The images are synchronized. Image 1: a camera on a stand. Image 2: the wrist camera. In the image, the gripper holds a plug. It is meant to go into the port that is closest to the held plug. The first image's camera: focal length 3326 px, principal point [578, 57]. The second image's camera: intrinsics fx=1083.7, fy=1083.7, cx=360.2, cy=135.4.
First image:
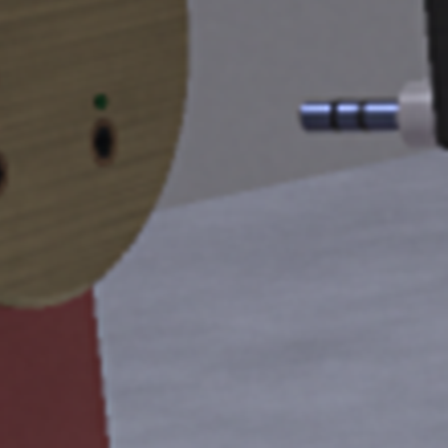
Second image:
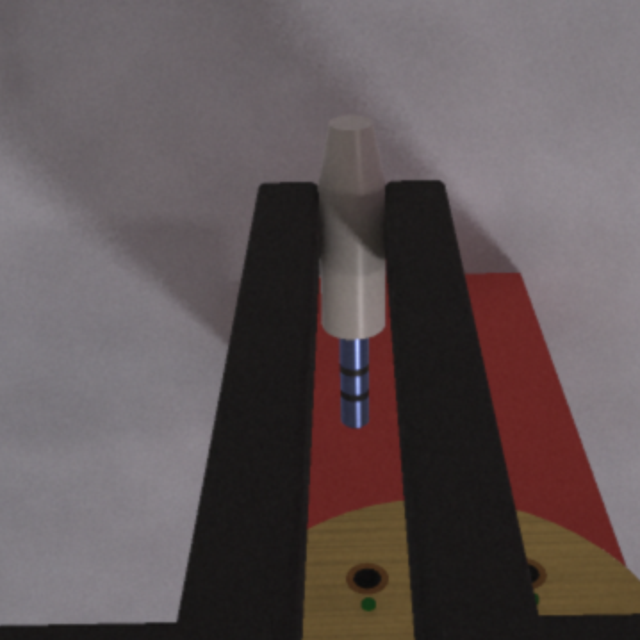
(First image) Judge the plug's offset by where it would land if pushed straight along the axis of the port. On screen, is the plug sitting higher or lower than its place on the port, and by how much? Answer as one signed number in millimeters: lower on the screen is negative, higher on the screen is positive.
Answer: +2.4 mm
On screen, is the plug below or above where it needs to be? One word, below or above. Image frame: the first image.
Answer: above
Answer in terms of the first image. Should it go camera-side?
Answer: Yes.
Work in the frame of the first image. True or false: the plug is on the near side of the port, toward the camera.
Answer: False
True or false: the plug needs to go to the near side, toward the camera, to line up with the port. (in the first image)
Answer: True
